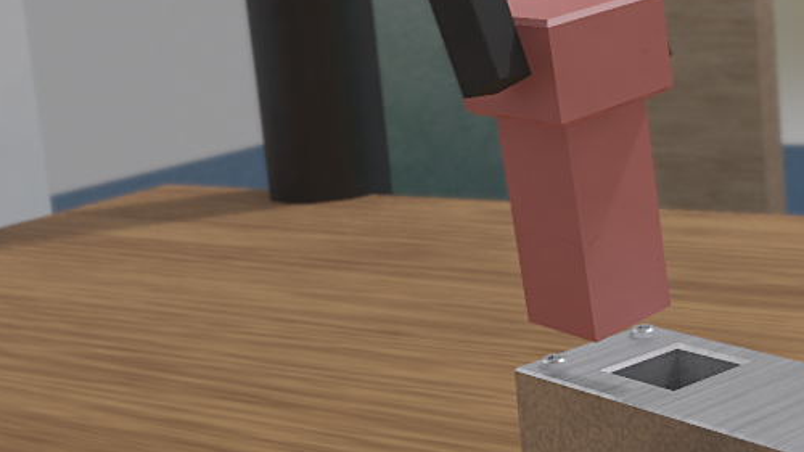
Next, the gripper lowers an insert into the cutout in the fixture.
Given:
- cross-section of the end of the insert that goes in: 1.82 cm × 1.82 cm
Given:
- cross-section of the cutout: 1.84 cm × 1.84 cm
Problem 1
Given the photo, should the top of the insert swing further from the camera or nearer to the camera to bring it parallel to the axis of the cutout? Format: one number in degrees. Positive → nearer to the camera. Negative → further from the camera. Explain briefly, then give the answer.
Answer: If it were straight, the insert would be seen about 74° from end-on
It's seen about 68° from end-on
Its top leans 74 - 68 = 6° nearer to the camera, so its leading end points further from the camera
Final answer: -6

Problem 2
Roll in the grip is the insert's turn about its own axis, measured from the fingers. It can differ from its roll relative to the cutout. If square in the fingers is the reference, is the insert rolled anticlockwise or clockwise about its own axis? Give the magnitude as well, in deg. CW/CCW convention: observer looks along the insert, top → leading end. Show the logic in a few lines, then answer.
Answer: Across its leading end, its midline runs from (561, 332) to (636, 296)
Square in the fingers, that would run from (564, 332) to (633, 295)
So it's rolled about 4° clockwise
Final answer: 4° clockwise

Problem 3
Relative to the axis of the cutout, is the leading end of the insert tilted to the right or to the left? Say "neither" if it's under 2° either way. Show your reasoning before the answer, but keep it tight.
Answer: Leading end at (599, 313)
50 mm back along its center line: (561, 42)
If it were straight, that would be at (577, 36)
The difference has a component of 15.4 px to the left
At about 5.81 px/mm, that's 15.4 / 5.81 = 2.7 mm
Its top leans asin(2.7 / 50) = 3° that way, so its leading end points to the right
Final answer: Right

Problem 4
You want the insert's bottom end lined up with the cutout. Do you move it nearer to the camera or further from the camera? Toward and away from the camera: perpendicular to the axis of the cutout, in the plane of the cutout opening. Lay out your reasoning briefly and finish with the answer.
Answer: Leading end at (599, 313), cutout at (675, 365)
Gap along the axis ≈ 13.0 mm
Pushed straight in, it lands at (605, 383)
Its miss has a component of 12.1 px nearer to the camera
Scale that way ≈ 1.74 px/mm
Offset = 12.1 / 1.74 = 7.0 mm
Final answer: Further

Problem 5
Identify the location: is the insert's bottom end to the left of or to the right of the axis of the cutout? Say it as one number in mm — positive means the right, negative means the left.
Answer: -13.1

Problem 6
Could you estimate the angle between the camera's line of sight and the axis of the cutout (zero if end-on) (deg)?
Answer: 72

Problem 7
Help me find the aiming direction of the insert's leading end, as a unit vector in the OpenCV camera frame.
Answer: [0.12, 0.96, 0.26]

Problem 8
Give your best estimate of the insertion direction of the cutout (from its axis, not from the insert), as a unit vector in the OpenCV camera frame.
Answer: [0.07, 0.99, 0.15]

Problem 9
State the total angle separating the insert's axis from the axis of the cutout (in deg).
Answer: 7
